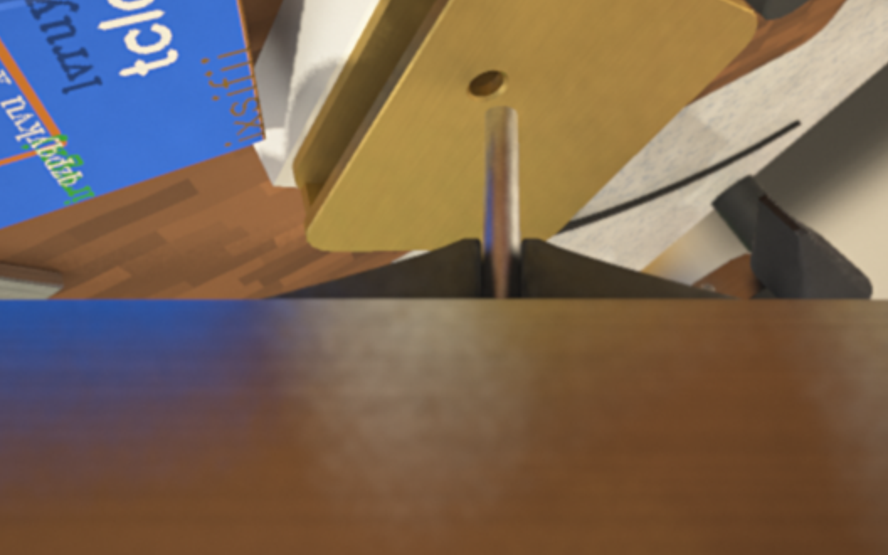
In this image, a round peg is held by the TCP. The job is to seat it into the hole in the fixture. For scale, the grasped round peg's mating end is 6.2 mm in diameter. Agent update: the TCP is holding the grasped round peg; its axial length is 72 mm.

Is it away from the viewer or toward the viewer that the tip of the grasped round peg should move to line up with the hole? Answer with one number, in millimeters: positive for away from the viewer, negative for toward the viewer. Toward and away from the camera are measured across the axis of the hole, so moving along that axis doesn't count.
-1
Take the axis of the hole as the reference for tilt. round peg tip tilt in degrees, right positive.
20
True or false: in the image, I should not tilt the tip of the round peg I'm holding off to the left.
False
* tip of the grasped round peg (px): [501, 116]
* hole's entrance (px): [487, 86]
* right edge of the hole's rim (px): [504, 78]
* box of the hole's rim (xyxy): [470, 72, 505, 99]
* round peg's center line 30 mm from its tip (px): [501, 268]
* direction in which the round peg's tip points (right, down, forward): [0.00, -0.82, 0.57]
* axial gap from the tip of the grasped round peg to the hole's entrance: 7 mm
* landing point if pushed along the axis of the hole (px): [488, 88]
